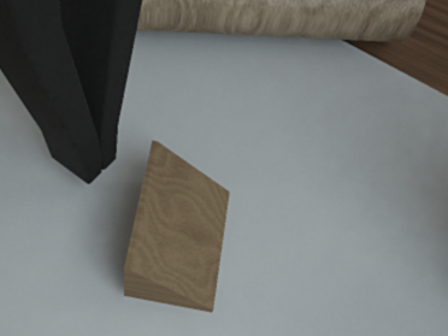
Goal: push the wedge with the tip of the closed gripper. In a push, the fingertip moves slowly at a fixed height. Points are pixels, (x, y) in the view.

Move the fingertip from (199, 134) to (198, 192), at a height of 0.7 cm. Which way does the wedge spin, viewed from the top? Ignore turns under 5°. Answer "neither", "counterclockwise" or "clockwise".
clockwise
